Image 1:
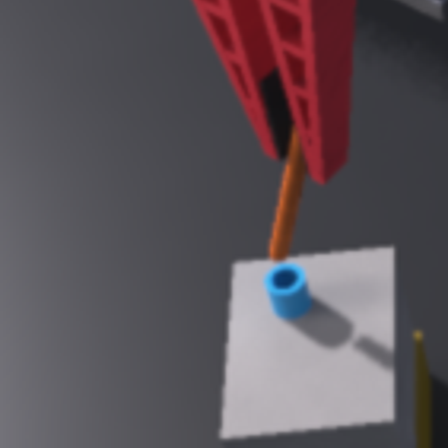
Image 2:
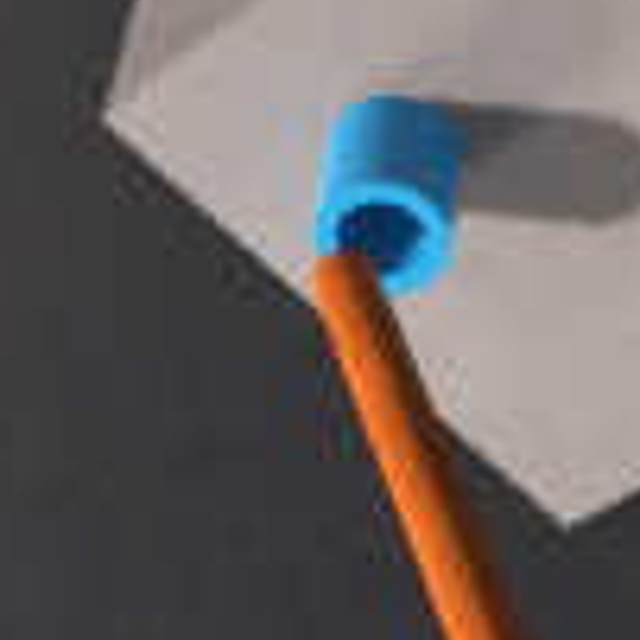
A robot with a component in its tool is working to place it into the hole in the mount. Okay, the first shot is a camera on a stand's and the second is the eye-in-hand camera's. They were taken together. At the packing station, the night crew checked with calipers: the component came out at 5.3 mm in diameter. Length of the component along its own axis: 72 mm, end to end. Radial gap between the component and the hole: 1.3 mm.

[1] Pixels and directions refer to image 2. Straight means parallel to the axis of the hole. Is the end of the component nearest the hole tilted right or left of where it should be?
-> left

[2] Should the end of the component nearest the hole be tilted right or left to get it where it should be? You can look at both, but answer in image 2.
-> right

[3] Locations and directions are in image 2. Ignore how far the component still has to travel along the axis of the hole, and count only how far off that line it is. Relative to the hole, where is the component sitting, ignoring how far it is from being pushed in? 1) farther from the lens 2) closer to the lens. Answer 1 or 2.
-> 2

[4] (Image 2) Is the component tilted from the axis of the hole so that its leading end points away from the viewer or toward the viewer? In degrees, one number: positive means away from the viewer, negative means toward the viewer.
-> 5

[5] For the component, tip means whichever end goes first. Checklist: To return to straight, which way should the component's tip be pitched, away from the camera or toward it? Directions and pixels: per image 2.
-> The tip should be pitched 5° toward the camera.

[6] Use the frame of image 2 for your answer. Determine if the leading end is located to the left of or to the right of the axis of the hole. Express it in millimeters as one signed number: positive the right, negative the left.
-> -3

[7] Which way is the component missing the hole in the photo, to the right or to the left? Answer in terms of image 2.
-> It's missing it to the left.
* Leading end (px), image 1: (279, 254)
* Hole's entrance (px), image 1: (284, 278)
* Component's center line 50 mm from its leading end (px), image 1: (296, 167)
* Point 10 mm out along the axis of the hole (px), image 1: (278, 256)
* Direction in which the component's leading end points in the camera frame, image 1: [-0.26, 0.51, 0.82]
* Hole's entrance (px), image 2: (382, 239)
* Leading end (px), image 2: (343, 275)
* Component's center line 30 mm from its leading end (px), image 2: (447, 533)
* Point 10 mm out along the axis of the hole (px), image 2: (370, 320)
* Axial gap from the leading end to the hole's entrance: 7 mm
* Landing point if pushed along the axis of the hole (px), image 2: (352, 217)
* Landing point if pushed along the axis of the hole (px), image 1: (283, 270)
